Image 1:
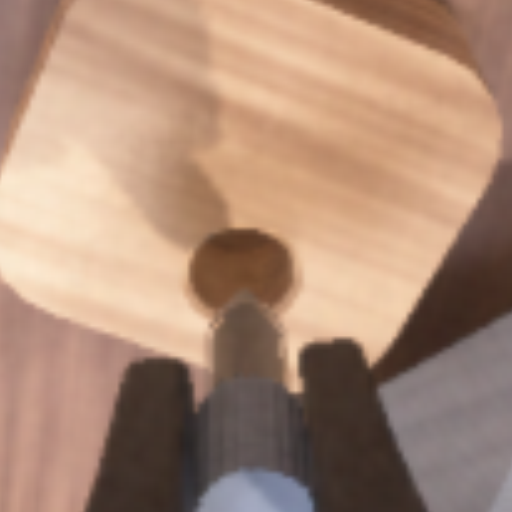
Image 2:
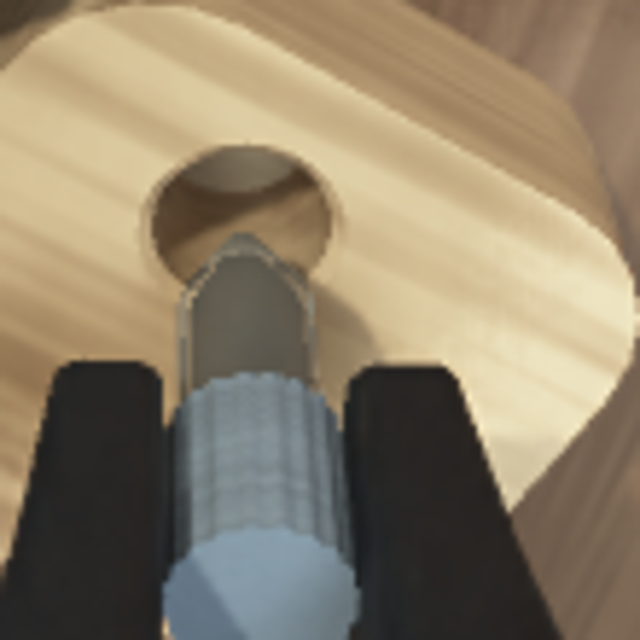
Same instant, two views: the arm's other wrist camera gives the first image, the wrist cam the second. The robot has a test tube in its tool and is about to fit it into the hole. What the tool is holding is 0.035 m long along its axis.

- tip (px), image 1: (244, 297)
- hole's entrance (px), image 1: (241, 277)
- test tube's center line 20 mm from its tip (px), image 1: (250, 411)
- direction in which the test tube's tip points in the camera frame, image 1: [0.00, -0.49, 0.87]
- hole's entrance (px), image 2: (242, 234)
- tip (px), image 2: (242, 245)
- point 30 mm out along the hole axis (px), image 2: (257, 528)
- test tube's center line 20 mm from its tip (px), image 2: (252, 434)
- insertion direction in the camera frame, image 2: [0.00, -0.49, 0.87]
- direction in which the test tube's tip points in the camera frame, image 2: [0.00, -0.49, 0.87]
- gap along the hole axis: 3 mm
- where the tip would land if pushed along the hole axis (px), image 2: (241, 222)
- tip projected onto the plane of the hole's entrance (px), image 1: (243, 284)
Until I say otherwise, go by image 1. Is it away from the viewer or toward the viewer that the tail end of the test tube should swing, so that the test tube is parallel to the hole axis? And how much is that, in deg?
0°
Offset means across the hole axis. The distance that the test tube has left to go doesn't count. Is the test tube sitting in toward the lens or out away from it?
out
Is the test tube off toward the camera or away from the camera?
away from the camera
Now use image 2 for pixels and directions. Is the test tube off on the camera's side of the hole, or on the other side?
the camera's side
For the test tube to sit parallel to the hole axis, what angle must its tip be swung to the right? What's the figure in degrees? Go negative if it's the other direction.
0
